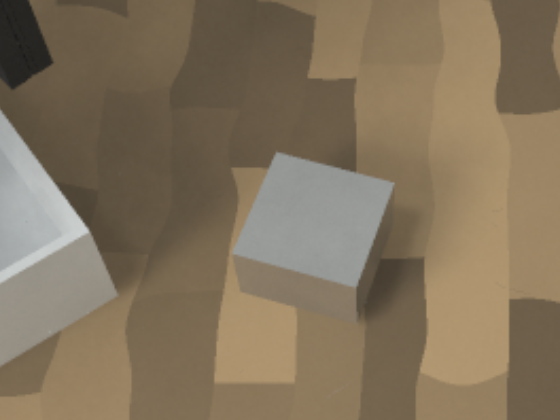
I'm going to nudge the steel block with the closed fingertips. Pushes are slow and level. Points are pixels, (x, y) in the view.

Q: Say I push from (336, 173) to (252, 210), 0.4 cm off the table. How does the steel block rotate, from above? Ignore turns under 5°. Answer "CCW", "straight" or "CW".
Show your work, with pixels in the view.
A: In the view, it goes mostly left.
The center of mass is at (316, 238). Projected to the push's height, it's at (317, 252).
The push's line passes above the center of mass.
Pushing left, above the center of mass, turns it counterclockwise.
Answer: CCW
